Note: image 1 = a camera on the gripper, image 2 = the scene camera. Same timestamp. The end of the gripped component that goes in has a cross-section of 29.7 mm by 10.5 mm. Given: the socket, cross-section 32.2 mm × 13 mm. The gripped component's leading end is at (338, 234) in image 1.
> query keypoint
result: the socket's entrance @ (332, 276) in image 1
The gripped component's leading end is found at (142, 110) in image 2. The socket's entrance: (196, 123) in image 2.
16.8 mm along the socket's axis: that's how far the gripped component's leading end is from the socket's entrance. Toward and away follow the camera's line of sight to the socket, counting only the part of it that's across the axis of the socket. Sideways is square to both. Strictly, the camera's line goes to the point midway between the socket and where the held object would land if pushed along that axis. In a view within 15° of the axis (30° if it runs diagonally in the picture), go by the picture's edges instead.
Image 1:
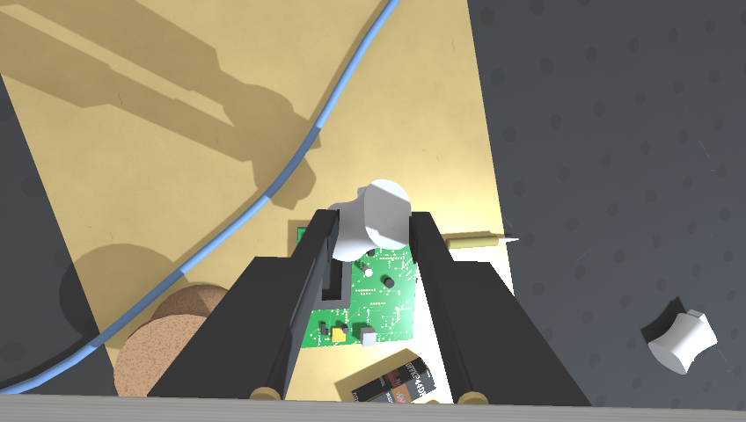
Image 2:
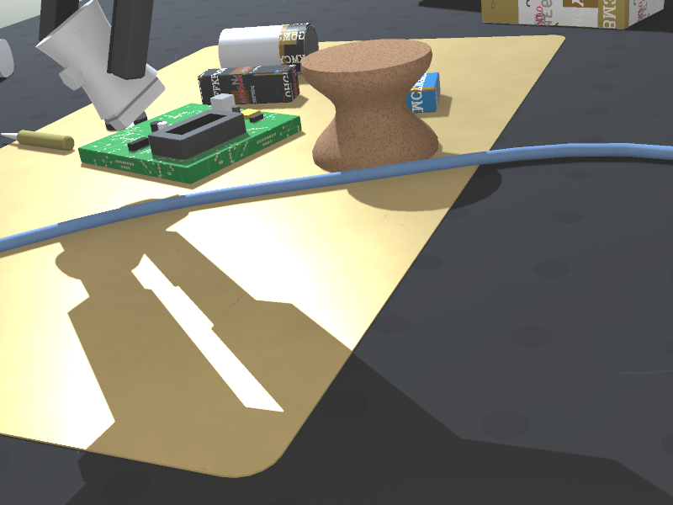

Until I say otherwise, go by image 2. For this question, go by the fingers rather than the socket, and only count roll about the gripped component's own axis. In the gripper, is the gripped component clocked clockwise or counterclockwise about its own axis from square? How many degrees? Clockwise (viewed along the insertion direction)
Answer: 3° counterclockwise
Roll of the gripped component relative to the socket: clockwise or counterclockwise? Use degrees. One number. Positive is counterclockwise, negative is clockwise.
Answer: -5
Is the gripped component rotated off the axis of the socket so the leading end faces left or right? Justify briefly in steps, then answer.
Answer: Leading end at (142, 110)
50 mm back along its center line: (68, 25)
If it were straight, that would be at (118, 3)
The difference has a component of 54.2 px left
At about 2.25 px/mm, that's 54.2 / 2.25 = 24.1 mm
Its back end leans asin(24.1 / 50) = 29° that way, so its leading end points right
Answer: right
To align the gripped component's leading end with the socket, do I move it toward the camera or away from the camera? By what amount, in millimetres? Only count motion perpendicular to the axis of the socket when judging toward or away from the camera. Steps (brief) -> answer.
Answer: Image 2: leading end at (142, 110), socket at (196, 123)
Image 1: leading end at (338, 234), socket at (332, 276)
Let g be the gap along the axis, d the offset away from image 2's camera, and s the offset to the right in image 2
s ≈ -24.5 mm
In image 2 it looks 10.7 mm out along the axis: 0.96 g + 0.27 d + 0.01 s = 10.7
In image 1 it looks -21.3 mm out along the axis: 0.32 g + 0.85 d + 0.42 s = -21.3
Solving: g = 16.8 mm, d = -19.3 mm
Answer: 19.3 mm away
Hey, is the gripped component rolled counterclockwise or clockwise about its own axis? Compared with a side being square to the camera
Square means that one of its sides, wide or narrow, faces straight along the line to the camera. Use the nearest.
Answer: counterclockwise
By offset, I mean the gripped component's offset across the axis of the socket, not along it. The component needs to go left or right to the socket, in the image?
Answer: Right
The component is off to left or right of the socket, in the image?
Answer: Left
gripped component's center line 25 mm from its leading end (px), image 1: (360, 225)
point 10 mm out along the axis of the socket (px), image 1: (334, 281)
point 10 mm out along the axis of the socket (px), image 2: (192, 104)
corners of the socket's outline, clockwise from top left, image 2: (164, 132), (209, 113), (227, 115), (181, 135)
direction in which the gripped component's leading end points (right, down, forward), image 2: [0.58, 0.70, 0.42]
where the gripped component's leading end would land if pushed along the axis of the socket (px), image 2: (149, 143)
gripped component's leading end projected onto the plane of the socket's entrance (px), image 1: (334, 229)
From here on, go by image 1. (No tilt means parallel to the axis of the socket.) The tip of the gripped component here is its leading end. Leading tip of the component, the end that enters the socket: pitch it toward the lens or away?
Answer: Toward the lens
